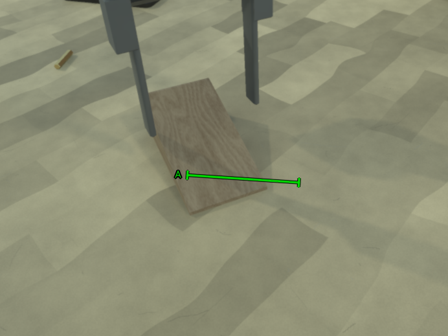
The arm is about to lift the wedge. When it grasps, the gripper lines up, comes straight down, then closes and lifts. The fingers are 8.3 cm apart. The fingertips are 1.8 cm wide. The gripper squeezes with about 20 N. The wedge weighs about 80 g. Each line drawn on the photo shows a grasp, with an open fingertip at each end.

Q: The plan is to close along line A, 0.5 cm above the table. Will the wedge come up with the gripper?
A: No
